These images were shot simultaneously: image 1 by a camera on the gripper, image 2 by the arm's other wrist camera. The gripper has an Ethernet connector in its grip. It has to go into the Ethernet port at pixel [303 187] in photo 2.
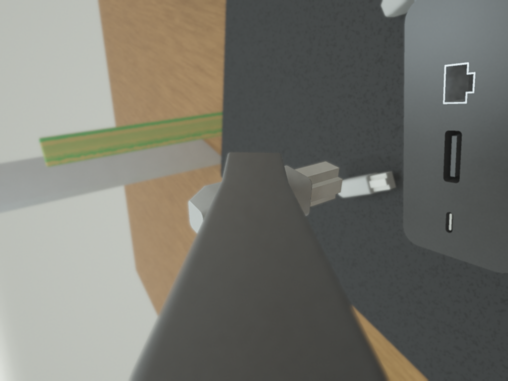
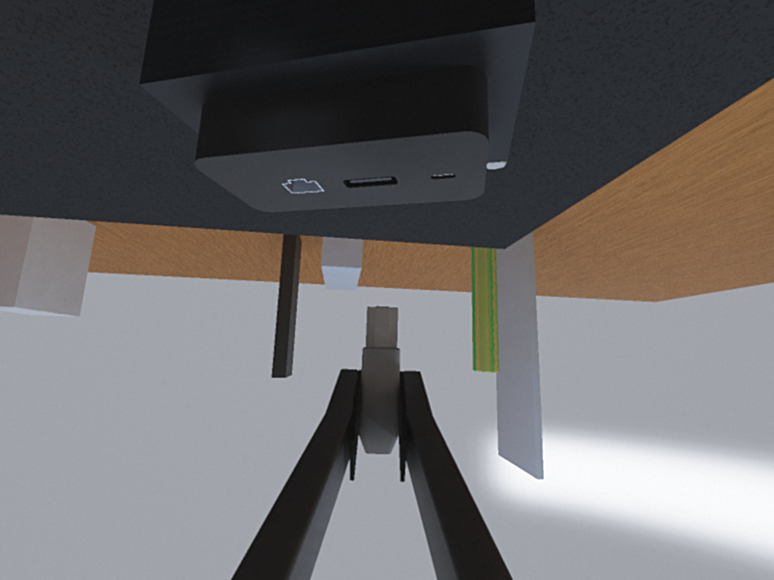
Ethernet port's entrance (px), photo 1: [455, 84]
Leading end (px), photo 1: [330, 179]
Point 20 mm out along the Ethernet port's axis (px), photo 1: [419, 89]
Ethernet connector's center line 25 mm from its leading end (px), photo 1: [272, 197]
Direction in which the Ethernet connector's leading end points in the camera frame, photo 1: [0.84, -0.23, 0.49]
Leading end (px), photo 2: [382, 308]
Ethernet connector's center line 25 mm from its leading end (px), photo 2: [380, 375]
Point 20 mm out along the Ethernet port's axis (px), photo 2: [299, 239]
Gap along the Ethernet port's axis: 42.7 mm
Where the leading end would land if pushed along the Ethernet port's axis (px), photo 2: [385, 203]
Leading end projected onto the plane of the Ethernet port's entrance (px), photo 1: [408, 156]
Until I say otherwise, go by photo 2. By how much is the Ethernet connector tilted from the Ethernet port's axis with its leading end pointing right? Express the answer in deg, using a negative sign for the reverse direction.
0
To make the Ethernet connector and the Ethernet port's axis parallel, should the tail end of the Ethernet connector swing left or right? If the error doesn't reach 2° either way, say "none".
none
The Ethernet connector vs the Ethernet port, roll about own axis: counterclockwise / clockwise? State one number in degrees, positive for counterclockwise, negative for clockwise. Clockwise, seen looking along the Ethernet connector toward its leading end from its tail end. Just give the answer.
-13
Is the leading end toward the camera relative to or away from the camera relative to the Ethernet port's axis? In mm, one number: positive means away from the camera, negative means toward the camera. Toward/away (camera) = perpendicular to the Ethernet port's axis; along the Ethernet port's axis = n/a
+7.8
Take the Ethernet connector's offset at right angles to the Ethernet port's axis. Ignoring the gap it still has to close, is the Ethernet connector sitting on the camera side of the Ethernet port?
No
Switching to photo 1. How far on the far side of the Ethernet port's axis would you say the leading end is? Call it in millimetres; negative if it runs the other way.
+24.1
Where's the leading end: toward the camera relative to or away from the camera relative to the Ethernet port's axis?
Away
